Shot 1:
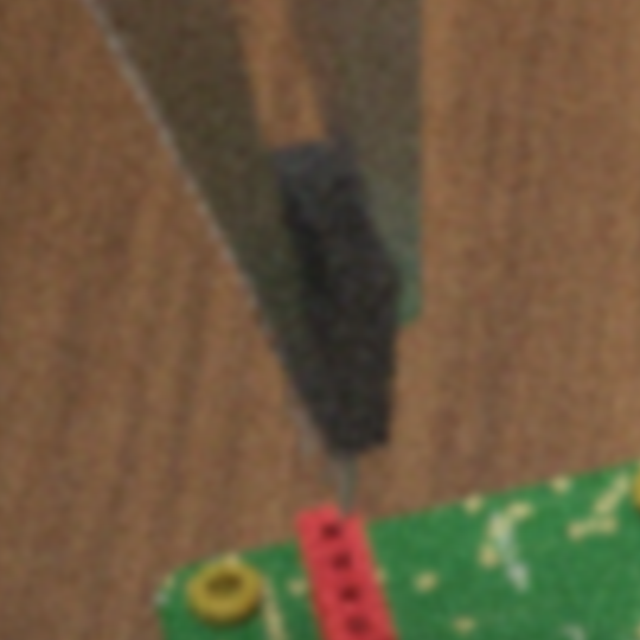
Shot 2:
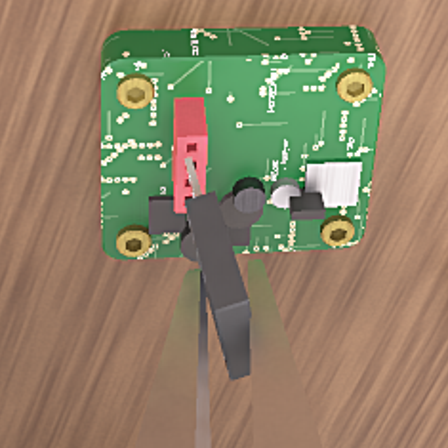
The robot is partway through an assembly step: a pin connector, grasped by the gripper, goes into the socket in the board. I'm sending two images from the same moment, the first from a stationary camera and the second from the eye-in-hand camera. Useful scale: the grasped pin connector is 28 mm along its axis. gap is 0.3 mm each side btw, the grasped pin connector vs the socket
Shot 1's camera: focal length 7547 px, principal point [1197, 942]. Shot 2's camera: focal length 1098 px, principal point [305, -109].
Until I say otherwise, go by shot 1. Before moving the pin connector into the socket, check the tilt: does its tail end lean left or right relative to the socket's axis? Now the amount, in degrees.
Right, 9.2 degrees
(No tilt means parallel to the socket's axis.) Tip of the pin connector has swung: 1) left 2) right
1
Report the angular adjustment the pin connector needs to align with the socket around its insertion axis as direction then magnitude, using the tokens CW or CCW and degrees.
CW 11.4
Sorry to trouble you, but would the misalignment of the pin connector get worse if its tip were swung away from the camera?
Yes
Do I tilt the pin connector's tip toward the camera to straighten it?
Yes.
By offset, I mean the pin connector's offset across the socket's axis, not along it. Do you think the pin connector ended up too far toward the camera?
No
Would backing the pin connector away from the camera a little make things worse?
Yes
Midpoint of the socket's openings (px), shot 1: [345, 576]
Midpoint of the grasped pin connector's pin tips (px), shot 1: [318, 466]
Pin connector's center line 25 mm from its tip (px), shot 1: [332, 241]
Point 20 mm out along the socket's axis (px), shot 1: [312, 393]
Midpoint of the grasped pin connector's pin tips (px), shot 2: [193, 184]
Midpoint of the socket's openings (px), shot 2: [191, 175]
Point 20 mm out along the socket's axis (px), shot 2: [199, 269]
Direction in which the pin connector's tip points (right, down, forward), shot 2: [-0.29, -0.50, 0.81]
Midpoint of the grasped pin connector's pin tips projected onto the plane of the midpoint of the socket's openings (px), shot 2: [190, 151]
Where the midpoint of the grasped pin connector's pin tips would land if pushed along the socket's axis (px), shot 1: [330, 534]
